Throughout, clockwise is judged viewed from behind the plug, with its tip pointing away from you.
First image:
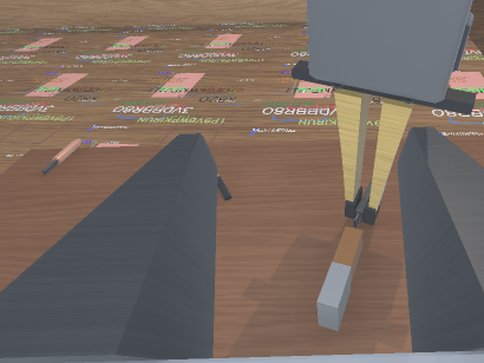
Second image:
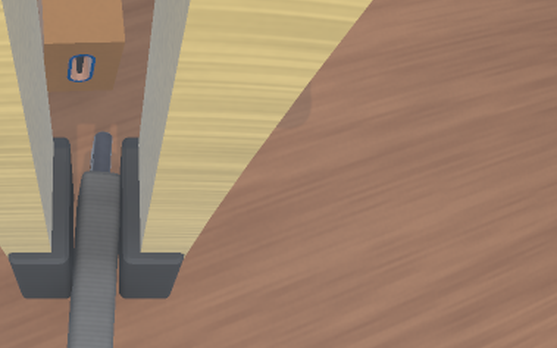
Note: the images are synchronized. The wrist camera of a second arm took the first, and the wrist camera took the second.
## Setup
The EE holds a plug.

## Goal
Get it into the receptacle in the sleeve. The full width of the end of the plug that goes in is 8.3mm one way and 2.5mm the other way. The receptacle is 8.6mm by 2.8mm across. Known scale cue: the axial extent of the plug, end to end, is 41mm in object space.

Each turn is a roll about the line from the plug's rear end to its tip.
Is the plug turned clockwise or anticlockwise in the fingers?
clockwise
